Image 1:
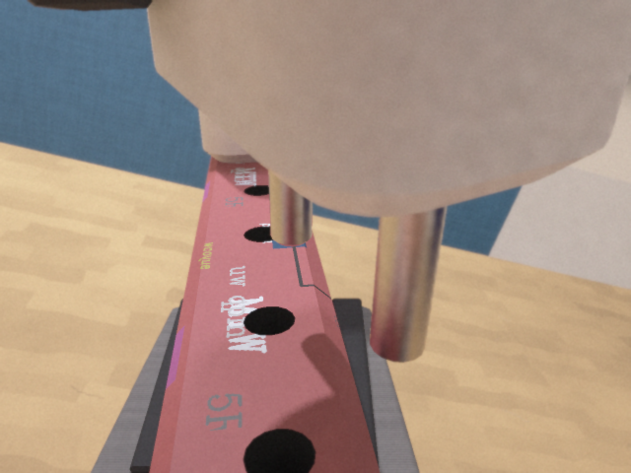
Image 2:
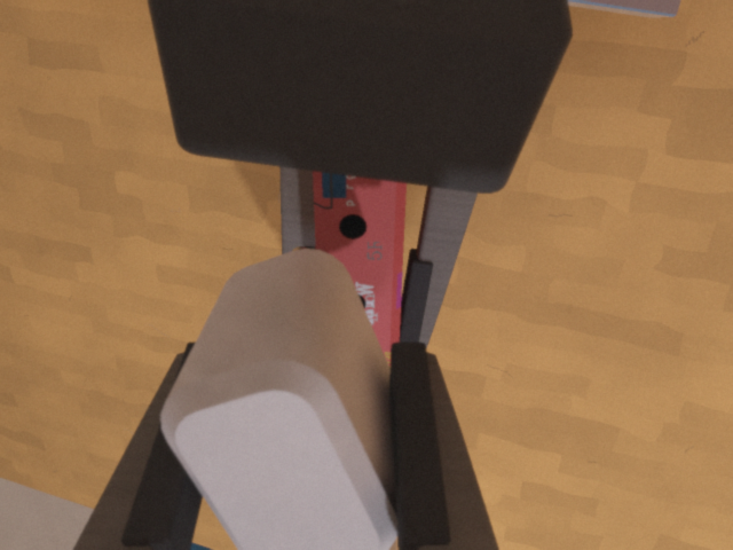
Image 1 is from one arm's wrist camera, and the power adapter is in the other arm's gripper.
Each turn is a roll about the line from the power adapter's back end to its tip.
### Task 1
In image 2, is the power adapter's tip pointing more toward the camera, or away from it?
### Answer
Away
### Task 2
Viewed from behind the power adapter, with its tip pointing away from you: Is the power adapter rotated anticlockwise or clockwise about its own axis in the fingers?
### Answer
Anticlockwise
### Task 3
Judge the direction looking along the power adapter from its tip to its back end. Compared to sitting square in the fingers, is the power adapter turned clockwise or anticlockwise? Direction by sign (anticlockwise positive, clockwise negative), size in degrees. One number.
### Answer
-21
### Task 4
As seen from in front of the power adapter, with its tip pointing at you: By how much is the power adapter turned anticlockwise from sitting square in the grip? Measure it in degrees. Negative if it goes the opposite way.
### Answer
-21
